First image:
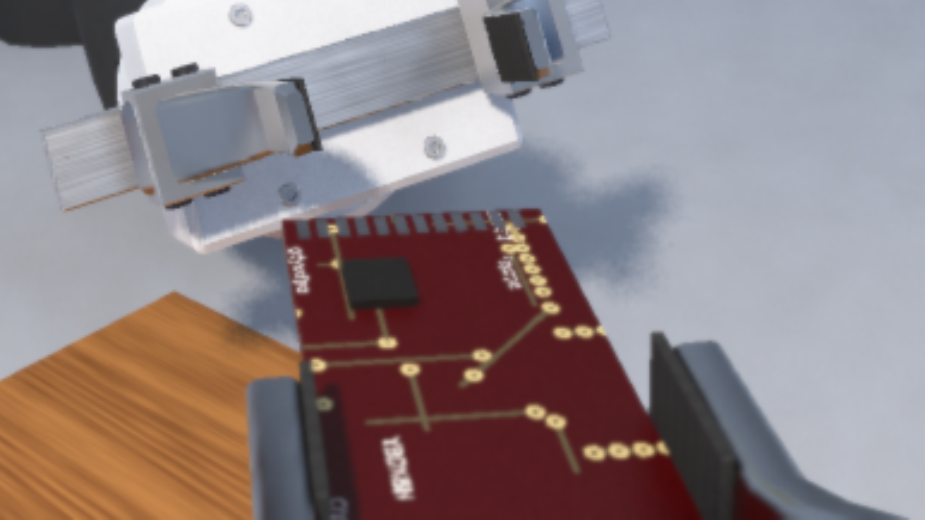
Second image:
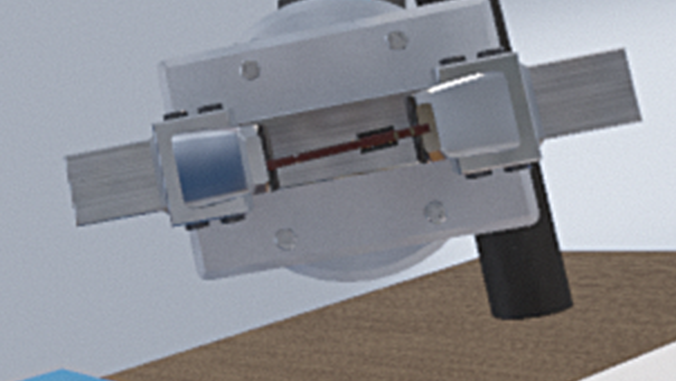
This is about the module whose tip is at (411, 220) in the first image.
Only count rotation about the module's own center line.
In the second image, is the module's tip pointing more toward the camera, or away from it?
Toward
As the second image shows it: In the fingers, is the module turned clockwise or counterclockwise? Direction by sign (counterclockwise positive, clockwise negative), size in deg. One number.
2.6
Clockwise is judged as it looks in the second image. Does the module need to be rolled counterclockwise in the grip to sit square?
No
